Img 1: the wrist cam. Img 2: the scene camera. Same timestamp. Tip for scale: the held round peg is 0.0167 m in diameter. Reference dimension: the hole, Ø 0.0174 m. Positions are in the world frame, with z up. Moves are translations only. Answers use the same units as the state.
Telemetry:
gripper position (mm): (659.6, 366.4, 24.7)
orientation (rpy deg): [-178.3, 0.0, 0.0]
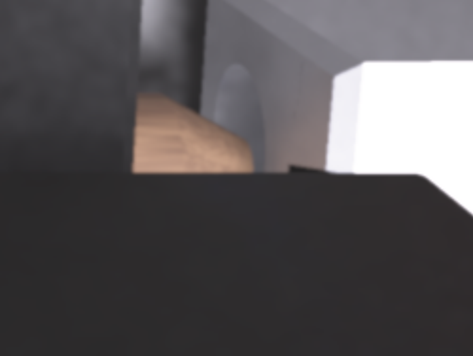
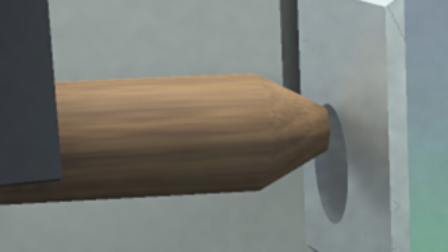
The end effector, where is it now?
(659.6, 366.4, 24.7)
